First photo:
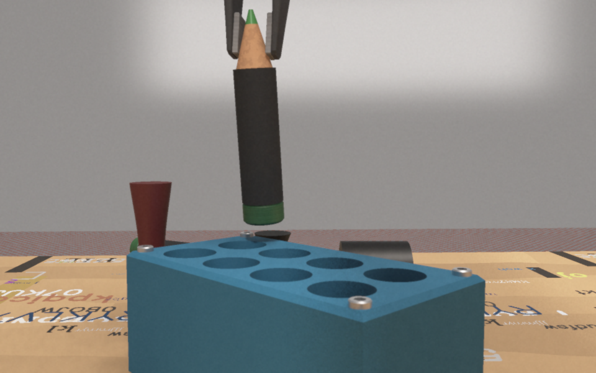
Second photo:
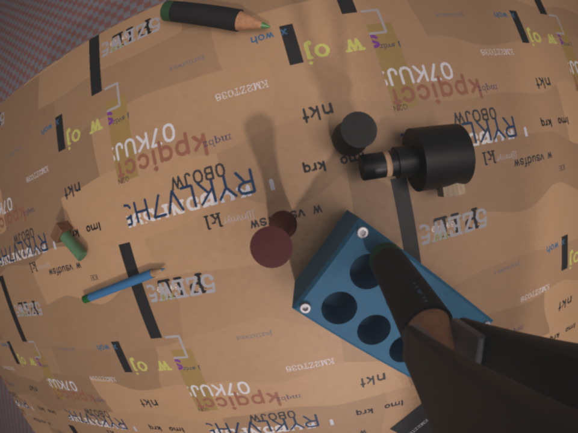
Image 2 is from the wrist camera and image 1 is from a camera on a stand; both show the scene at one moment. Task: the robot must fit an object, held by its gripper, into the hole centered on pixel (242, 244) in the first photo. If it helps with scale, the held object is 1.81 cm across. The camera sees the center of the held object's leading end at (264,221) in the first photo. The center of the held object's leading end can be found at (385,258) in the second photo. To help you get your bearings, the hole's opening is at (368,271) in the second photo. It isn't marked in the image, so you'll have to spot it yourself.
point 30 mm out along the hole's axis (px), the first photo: (241,174)
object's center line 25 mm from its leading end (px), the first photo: (260,164)
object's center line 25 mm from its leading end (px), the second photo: (397,278)
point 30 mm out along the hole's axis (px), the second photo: (381,290)
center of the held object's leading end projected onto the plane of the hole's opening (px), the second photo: (381,254)
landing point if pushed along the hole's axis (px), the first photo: (264,241)
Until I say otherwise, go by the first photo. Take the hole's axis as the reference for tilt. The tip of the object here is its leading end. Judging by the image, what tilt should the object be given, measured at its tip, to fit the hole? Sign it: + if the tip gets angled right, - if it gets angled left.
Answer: -3.4°
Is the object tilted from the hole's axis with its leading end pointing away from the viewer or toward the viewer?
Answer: away
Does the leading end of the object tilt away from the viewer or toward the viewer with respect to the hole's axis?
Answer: away
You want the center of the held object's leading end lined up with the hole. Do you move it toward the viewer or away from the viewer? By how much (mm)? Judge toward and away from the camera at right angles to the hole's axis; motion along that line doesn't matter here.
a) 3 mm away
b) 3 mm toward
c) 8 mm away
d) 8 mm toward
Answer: d
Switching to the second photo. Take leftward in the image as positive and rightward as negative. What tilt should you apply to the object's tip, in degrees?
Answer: 1.8°
